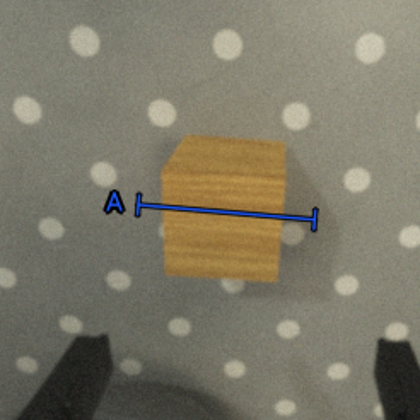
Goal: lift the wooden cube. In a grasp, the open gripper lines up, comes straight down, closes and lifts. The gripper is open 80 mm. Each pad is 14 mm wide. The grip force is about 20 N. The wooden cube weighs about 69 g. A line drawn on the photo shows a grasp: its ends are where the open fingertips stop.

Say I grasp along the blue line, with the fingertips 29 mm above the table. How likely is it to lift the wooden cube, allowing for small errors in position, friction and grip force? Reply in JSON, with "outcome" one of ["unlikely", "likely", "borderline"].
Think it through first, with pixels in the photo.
Open fingertips: (138, 204) and (314, 219)
Way in: clear.
The fingers overlap it by 19 mm from their tips.
Width at the pads: 48 mm
Once gripped, the pads press on it head-on.
Weight: about 69 g
Center of mass: (228, 204), 2 mm horizontally from the middle of where it's gripped
The pads can hold that.
Answer: {"outcome": "likely"}
